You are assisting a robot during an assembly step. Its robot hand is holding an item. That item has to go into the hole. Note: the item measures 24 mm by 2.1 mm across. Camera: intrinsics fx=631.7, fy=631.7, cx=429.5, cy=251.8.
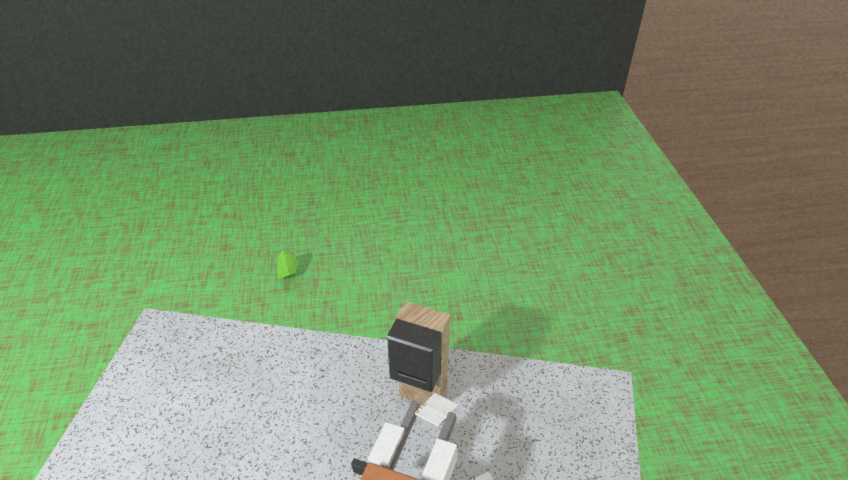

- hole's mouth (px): (412, 377)
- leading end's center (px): (446, 399)
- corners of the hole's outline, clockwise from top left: (398, 371), (425, 380), (425, 382), (398, 373)
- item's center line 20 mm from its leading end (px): (434, 412)
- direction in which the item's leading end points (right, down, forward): [0.54, -0.35, 0.76]
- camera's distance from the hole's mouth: 56.5 cm
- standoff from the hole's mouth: 5.8 mm
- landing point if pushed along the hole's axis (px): (448, 394)

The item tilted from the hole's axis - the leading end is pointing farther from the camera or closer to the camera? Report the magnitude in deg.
13° farther

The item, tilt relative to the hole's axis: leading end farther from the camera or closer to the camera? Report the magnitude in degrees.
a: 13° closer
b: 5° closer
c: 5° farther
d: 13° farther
d

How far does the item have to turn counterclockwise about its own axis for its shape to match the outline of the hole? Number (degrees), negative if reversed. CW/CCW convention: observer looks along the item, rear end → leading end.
-3

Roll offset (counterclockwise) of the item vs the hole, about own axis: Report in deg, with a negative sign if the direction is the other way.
3

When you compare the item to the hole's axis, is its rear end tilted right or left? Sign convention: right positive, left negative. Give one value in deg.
-16

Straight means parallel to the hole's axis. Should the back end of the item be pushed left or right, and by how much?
Right, 16°
